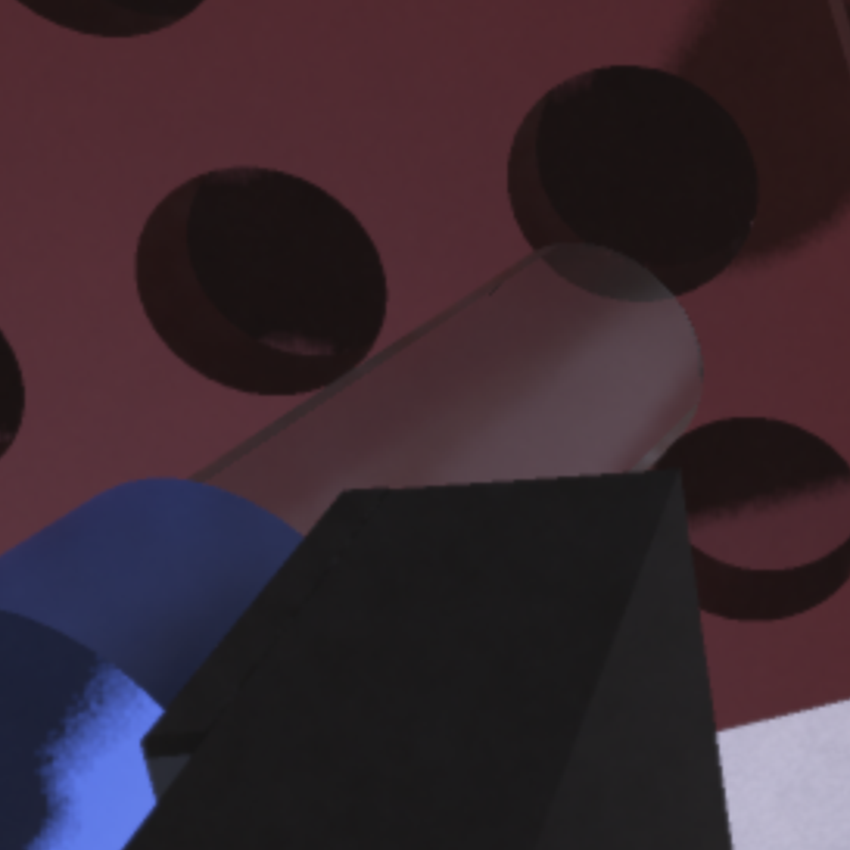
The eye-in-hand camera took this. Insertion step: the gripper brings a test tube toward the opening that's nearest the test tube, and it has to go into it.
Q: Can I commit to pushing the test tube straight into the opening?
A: Not yet. Swing the test tube's tail end 17° to the right, pivoting on its tip. Move the test tube 8.8 mm toward the top of the picture. Then guide it straight in.
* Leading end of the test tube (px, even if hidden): (602, 347)
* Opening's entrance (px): (633, 186)
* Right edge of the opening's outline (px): (758, 185)
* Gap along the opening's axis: 9.3 mm
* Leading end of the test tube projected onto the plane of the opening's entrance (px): (632, 295)
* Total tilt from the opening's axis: 17°
